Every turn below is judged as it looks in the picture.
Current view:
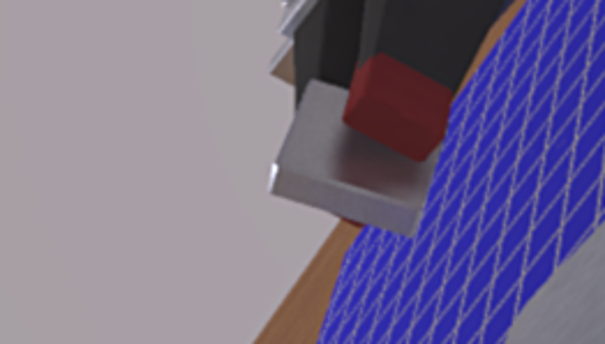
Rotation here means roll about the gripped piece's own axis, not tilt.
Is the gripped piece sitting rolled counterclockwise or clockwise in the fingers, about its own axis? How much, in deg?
counterclockwise, 18 degrees
